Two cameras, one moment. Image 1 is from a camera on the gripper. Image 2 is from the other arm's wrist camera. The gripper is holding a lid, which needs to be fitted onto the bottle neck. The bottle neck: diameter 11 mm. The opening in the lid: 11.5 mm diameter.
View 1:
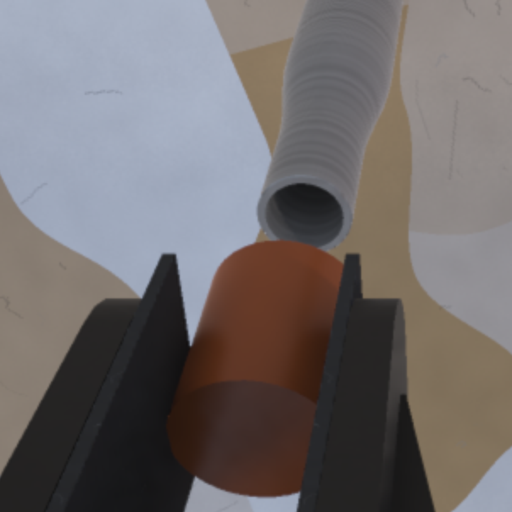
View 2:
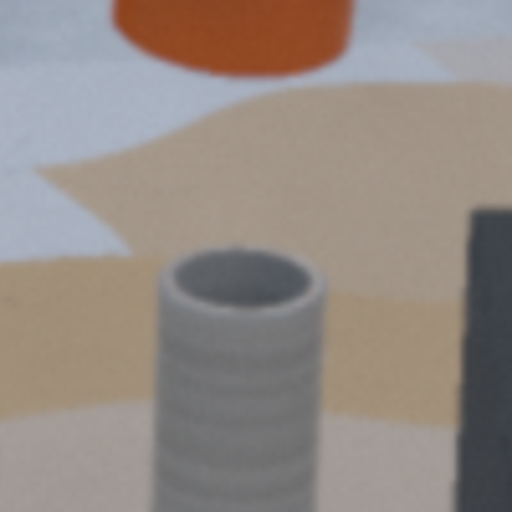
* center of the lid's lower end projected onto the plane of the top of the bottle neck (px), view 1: [309, 206]
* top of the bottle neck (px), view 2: [242, 278]

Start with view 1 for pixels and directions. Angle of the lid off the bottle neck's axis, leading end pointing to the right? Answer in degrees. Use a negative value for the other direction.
0

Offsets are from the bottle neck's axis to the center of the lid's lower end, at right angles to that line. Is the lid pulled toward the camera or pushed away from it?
pulled

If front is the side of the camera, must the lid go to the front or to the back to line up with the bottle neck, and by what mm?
To the back, 2 mm.
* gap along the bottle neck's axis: 17 mm
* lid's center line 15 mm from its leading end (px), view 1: [261, 408]
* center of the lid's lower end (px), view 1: [288, 297]
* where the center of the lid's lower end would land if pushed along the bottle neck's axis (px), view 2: [220, 273]
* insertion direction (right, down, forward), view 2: [-0.02, 0.93, 0.36]

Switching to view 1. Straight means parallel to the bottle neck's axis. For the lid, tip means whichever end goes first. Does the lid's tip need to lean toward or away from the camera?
It needs to lean away from the camera.

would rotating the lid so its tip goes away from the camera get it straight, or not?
yes
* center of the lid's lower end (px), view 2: [229, 30]
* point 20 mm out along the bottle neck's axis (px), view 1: [278, 327]
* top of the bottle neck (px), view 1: [304, 216]
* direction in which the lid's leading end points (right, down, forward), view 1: [0.02, -0.59, 0.81]
